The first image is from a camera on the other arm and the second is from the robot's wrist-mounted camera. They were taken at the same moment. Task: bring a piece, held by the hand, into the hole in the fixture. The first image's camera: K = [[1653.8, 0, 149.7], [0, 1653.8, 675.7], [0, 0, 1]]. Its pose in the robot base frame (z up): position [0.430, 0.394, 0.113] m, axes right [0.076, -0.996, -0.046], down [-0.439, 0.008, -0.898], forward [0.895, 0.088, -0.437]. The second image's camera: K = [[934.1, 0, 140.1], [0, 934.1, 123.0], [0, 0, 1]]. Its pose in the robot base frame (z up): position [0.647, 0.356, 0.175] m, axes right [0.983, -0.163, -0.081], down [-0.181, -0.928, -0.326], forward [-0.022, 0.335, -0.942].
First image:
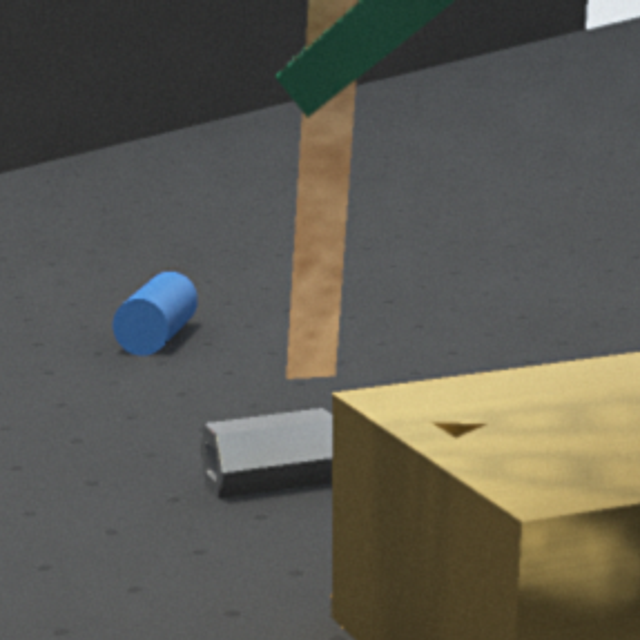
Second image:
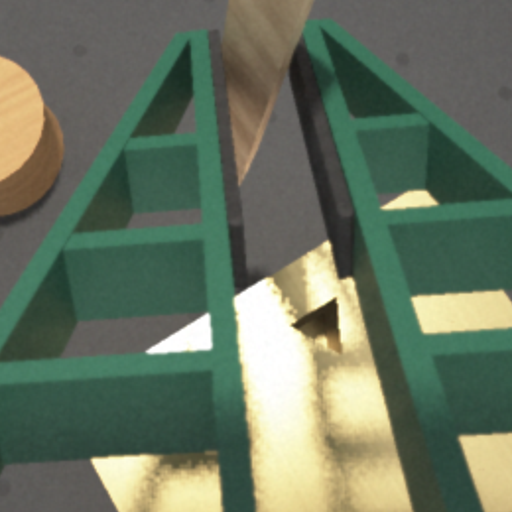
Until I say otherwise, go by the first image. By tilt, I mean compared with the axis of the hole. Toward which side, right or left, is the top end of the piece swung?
right
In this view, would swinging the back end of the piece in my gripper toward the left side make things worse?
No
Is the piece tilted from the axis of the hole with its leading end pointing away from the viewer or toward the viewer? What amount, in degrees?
Toward, 3°
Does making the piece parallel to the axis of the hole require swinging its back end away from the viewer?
No
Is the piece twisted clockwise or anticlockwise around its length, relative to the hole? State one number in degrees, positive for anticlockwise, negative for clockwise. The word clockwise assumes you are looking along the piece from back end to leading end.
-27
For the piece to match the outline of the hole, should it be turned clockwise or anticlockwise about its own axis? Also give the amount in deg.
Anticlockwise, 27°
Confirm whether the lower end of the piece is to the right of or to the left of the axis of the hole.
Left
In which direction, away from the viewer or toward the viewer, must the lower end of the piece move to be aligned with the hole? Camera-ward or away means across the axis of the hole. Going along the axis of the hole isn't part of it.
Away
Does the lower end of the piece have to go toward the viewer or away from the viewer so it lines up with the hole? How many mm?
Away, 10.0 mm
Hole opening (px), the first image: (458, 428)
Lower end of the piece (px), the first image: (304, 373)
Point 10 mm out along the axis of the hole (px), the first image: (460, 360)
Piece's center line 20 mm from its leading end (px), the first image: (313, 226)
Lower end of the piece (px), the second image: (232, 166)
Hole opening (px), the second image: (322, 325)
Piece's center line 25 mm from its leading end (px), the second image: (246, 117)
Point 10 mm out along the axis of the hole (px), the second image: (330, 315)
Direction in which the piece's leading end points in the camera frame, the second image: [0.03, 0.27, 0.96]
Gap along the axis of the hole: 11.1 mm
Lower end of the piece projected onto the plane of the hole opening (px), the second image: (231, 187)
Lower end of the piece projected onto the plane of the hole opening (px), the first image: (304, 450)
